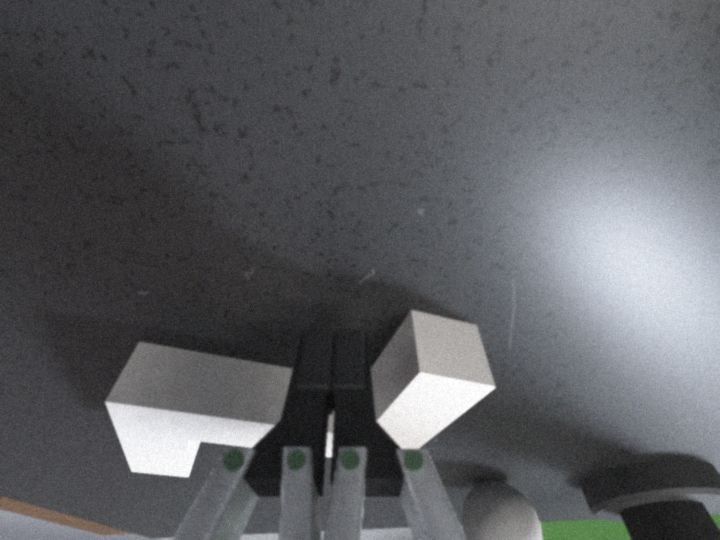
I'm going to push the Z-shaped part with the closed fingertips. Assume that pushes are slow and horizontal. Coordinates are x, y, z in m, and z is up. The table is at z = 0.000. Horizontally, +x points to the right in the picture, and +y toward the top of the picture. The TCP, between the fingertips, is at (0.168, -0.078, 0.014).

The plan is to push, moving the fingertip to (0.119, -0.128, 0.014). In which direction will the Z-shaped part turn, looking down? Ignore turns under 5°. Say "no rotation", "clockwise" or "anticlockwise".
anticlockwise
